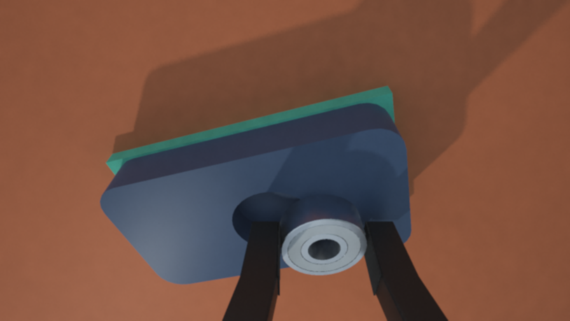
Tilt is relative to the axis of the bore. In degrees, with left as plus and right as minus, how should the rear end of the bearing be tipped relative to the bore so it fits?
+2°
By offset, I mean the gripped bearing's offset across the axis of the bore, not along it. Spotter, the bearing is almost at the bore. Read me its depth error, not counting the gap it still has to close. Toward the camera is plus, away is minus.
-1.2 mm
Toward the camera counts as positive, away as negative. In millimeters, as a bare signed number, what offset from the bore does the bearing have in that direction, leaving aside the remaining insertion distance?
-1.2
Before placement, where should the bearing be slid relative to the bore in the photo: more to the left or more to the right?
It should be slid more to the left.
